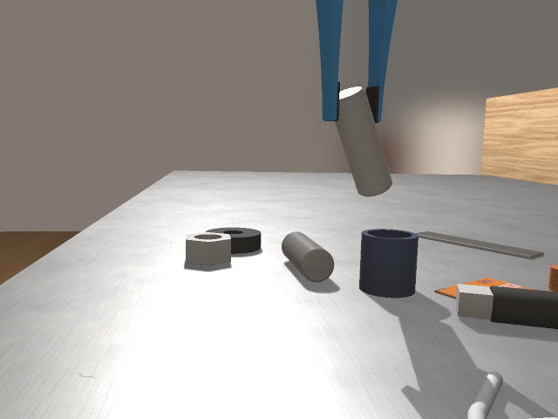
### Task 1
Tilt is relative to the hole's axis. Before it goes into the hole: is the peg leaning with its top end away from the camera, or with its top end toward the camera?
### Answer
toward
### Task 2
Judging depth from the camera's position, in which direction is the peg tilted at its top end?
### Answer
Toward the camera's position
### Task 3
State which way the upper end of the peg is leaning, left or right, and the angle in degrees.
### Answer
Left, 18 degrees
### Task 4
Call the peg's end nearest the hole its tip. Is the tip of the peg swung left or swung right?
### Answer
It's swung right.
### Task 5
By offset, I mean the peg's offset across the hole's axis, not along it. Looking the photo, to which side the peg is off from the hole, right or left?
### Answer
Left
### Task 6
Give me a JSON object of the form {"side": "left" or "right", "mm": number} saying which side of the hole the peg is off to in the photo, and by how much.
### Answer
{"side": "left", "mm": 9.6}
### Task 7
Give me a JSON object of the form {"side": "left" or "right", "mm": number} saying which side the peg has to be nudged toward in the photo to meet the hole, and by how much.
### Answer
{"side": "right", "mm": 9.6}
